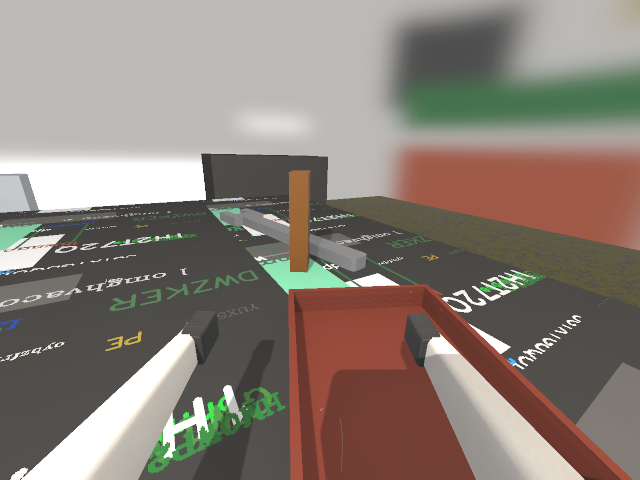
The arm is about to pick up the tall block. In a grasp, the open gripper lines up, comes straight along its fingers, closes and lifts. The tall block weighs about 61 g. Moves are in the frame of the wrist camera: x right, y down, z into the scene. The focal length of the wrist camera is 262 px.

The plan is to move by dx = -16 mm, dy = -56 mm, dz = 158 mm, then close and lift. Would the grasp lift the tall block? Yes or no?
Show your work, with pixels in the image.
Open fingertips: (261, 220) and (339, 221)
Their height above the table: 54 mm
Way in: clear.
The fingers overlap it by 9 mm from their tips.
Width at the pads: 18 mm
Once gripped, the pads press on it head-on.
Weight: about 61 g
Center of mass: (300, 221)
The pads can hold that.
Answer: Yes

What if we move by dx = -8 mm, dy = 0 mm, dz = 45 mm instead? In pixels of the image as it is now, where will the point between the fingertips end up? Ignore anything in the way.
(301, 300)

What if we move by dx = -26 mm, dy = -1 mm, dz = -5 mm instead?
(247, 326)

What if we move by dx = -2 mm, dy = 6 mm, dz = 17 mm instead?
(309, 327)

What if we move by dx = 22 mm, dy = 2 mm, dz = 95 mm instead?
(344, 288)

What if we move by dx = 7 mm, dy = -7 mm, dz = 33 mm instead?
(327, 293)

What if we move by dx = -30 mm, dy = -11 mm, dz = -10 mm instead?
(235, 303)

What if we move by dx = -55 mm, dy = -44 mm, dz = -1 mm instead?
(183, 222)
